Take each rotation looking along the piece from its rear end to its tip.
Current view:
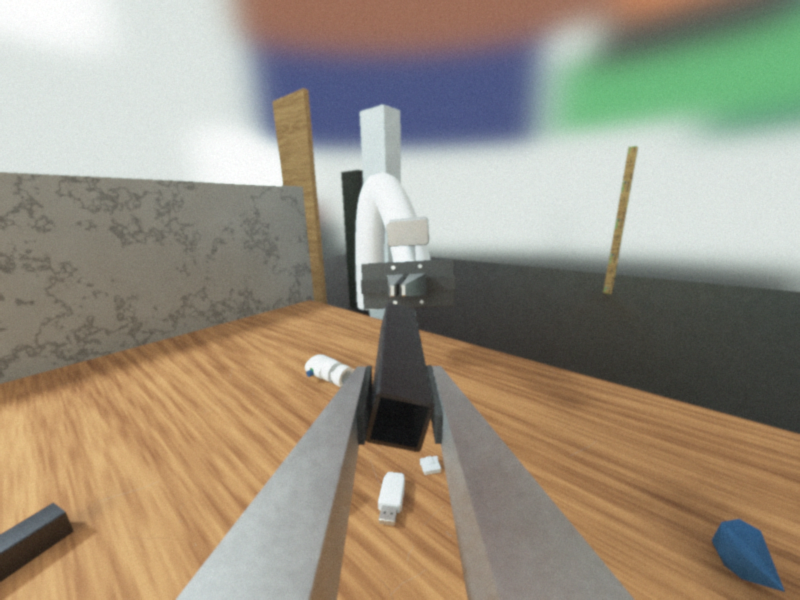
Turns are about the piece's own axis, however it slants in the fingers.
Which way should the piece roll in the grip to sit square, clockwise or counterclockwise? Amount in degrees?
14 degrees counterclockwise

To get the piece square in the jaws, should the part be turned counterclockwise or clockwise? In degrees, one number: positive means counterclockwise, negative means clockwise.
14
